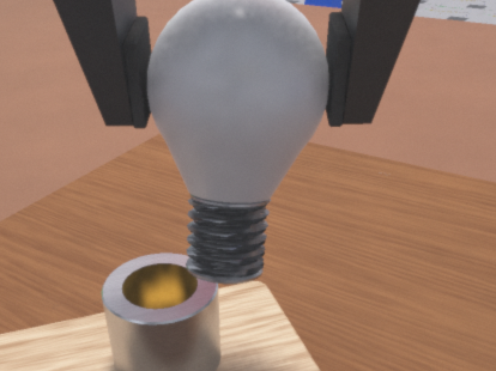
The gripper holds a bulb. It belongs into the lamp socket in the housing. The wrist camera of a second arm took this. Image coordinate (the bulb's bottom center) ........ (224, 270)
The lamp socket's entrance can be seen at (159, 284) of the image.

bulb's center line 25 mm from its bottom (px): (232, 153)
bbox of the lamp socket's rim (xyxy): [121, 263, 197, 309]
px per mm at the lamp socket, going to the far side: 2.6
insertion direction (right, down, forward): [0.04, 0.82, 0.57]
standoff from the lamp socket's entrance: 8.7 mm
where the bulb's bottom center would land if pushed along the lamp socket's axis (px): (225, 302)

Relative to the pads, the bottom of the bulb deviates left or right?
left

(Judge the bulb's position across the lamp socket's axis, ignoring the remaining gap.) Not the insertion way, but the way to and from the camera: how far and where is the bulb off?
8.1 mm too close to the camera

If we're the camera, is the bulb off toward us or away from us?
toward us

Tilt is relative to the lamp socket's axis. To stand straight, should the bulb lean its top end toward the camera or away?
toward

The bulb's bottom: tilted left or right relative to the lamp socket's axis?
left

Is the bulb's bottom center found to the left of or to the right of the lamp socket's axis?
right
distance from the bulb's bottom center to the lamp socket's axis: 16.6 mm
